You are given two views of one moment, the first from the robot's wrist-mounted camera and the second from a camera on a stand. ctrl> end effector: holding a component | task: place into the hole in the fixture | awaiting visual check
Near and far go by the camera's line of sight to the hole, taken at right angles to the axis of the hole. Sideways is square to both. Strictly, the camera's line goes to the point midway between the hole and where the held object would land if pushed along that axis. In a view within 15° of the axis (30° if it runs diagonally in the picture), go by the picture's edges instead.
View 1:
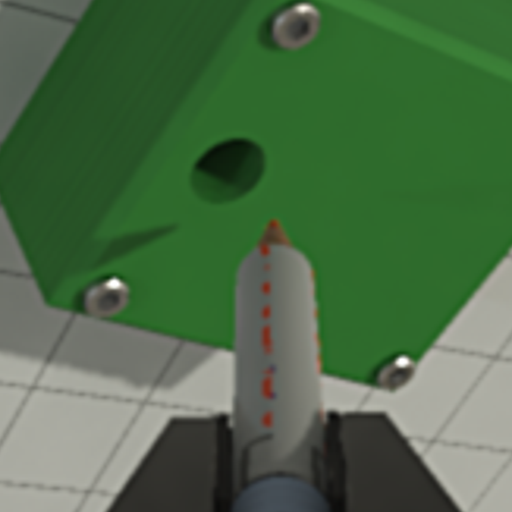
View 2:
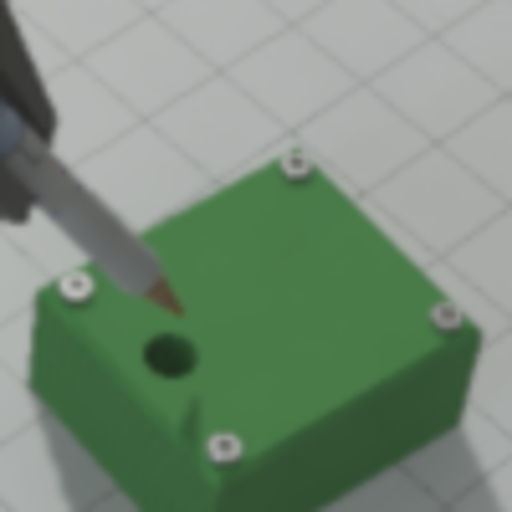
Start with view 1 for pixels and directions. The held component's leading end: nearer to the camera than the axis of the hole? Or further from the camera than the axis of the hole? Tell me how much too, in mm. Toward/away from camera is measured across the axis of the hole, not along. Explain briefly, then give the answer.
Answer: View 1: leading end at [273, 222], hole at [228, 171]
View 2: leading end at [182, 314], hole at [170, 355]
Let g be the gap along the axis, d the offset away from view 1's camera, and s the offset to the right in view 1
s ≈ 1.7 mm
In view 1 it looks 8.5 mm out along the axis: 0.7 g + 0.71 d = 8.5
In view 2 it looks 1.2 mm across the axis (right is positive): 0.98 d - 0.22 s = 1.2
Solving: g = 10.5 mm, d = 1.6 mm
Answer: 1.6 mm further

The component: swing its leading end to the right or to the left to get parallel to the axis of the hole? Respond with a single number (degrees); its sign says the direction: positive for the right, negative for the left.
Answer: -9

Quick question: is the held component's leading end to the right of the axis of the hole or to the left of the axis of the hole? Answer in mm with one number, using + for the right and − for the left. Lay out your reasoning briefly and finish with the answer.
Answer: Leading end at [273, 222], hole at [228, 171]
Gap along the axis ≈ 10.5 mm
Pushed straight in, it lands at [243, 172]
Its miss has a component of 13.0 px to the right
Scale that way ≈ 7.68 px/mm
Offset = 13.0 / 7.68 = 1.7 mm
Answer: 1.7

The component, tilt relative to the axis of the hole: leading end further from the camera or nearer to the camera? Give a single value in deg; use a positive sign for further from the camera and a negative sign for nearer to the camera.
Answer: 30
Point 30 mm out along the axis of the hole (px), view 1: [317, 324]
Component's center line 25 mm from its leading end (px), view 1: [275, 294]
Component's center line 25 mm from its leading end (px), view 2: [128, 261]
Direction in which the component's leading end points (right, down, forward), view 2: [0.42, 0.43, 0.80]
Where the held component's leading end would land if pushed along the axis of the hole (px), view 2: [177, 348]

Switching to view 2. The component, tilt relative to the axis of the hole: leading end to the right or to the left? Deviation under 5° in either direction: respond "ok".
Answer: Right

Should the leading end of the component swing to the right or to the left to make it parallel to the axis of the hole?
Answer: Left
